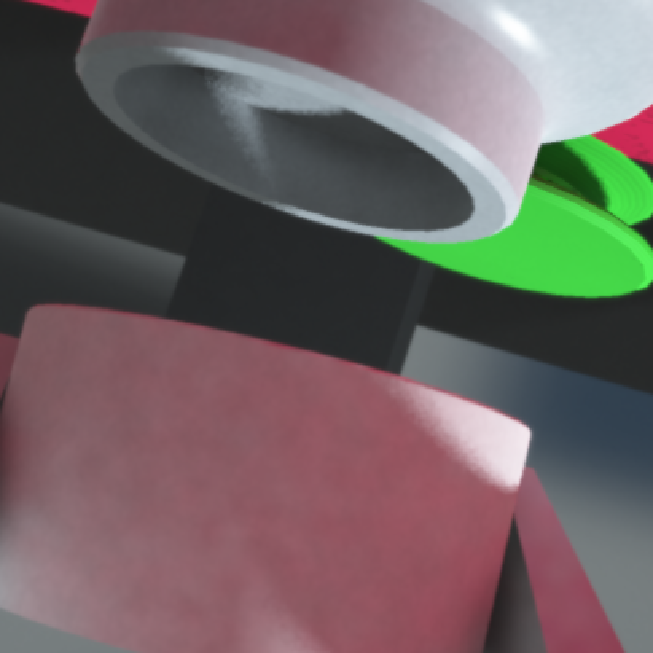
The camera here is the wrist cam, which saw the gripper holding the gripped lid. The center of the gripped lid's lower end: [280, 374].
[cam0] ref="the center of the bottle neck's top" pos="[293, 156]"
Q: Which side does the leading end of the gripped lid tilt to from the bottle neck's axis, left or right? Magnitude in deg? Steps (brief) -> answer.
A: Leading end at [280, 374]
20 mm back along its center line: [230, 579]
If it were straight, that would be at [213, 574]
The difference has a component of 18.2 px right
At about 10.6 px/mm, that's 18.2 / 10.6 = 1.7 mm
Its rear end leans asin(1.7 / 20) = 5° that way, so its leading end points left
Final answer: Left, 5°
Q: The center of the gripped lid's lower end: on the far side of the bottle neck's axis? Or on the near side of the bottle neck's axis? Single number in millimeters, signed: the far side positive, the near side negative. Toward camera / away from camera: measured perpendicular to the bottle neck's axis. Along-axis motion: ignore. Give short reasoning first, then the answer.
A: Leading end at [280, 374], bottle neck at [293, 156]
Gap along the axis ≈ 19.1 mm
Pushed straight on, it lands at [342, 192]
Its miss has a component of 17.5 px to the far side
Scale that way ≈ 2.95 px/mm
Offset = 17.5 / 2.95 = 5.9 mm
Final answer: 5.9
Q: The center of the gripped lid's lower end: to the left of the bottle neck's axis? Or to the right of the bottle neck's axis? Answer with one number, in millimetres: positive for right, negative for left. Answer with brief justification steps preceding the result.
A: Leading end at [280, 374], bottle neck at [293, 156]
Gap along the axis ≈ 19.1 mm
Pushed straight on, it lands at [342, 192]
Its miss has a component of 58.1 px right
Scale that way ≈ 10.42 px/mm
Offset = 58.1 / 10.42 = 5.6 mm
Final answer: 5.6
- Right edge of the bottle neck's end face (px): [499, 228]
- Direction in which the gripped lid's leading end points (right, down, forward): [0.23, -0.97, 0.11]
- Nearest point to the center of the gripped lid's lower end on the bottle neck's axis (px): [227, 347]
